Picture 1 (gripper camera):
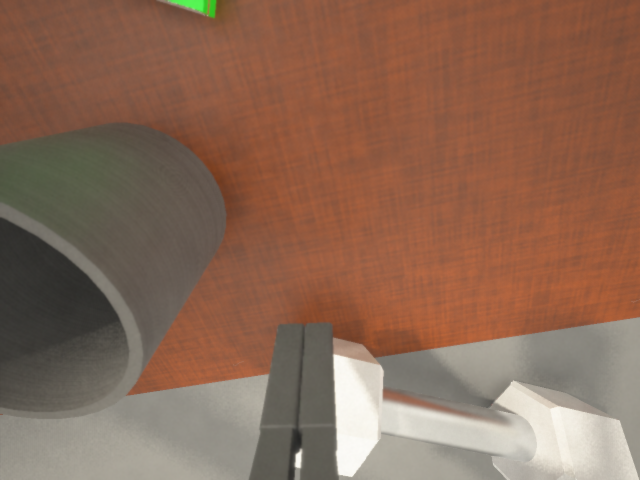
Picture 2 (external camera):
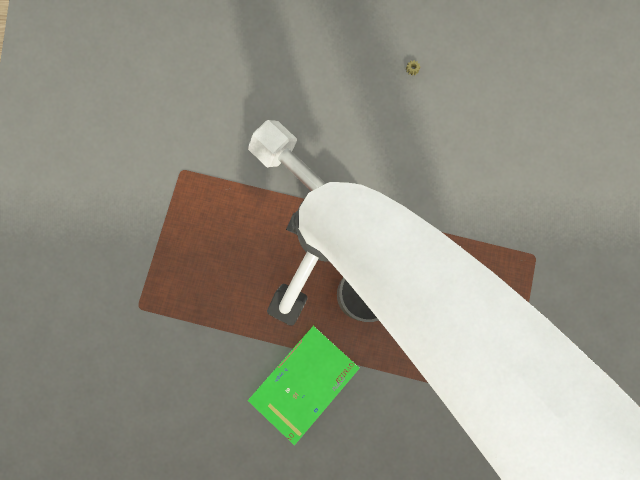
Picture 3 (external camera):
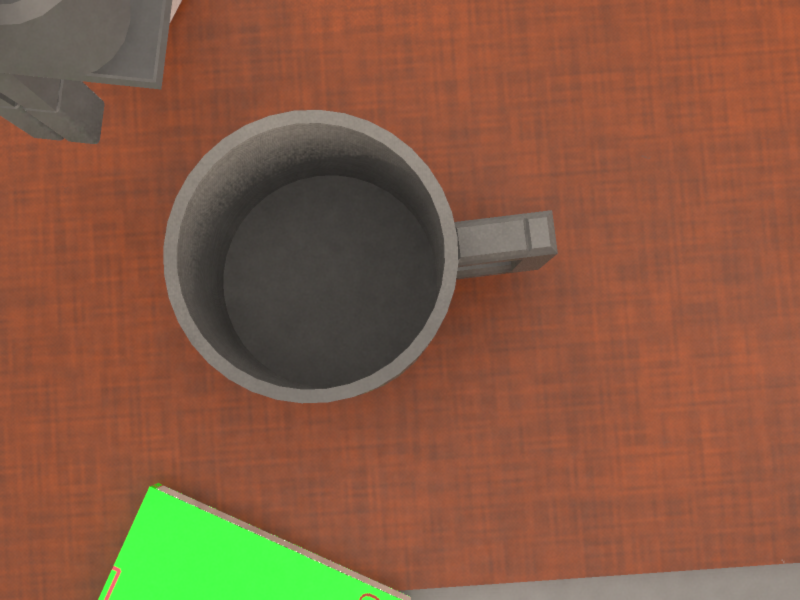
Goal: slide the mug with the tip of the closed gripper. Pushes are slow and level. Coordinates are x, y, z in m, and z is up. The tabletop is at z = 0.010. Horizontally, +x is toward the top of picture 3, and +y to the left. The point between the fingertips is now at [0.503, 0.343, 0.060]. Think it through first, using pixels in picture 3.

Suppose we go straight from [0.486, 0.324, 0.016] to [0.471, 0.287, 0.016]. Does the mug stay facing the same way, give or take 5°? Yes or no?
Center of mass: [343, 269]
Path: [168, 200] to [278, 247]
The line of the push goes through the center of mass.
That leaves almost no lever to turn it.
Answer: Yes
